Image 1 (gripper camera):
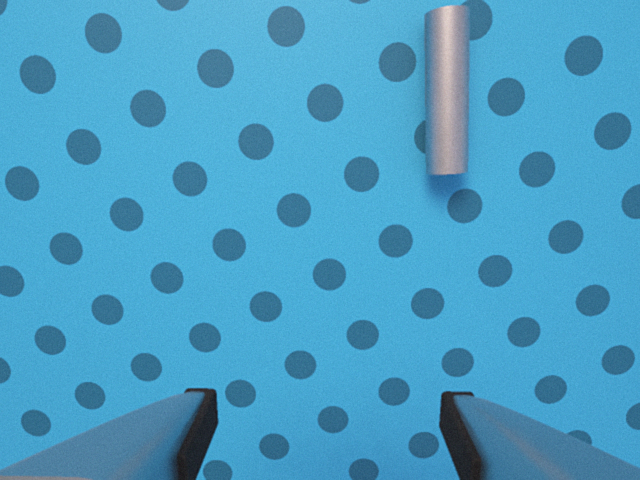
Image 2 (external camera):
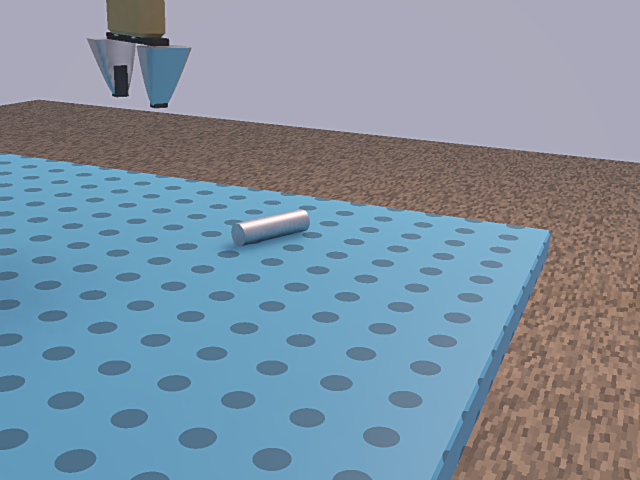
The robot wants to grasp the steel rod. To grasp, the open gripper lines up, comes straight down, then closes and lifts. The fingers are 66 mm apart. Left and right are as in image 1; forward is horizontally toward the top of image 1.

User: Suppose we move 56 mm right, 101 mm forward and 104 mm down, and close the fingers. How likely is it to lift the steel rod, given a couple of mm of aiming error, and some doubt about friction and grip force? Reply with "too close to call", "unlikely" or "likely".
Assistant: unlikely

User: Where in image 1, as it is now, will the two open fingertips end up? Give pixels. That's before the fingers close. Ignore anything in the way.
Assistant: [377, 93] and [515, 93]

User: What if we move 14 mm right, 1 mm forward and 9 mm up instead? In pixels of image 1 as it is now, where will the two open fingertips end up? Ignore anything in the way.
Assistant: [257, 424] and [498, 428]

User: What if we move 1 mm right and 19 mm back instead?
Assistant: [225, 462] and [440, 465]

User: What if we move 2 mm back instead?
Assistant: [218, 411] and [439, 414]

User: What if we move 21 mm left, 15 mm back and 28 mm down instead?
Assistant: [182, 397] and [360, 399]
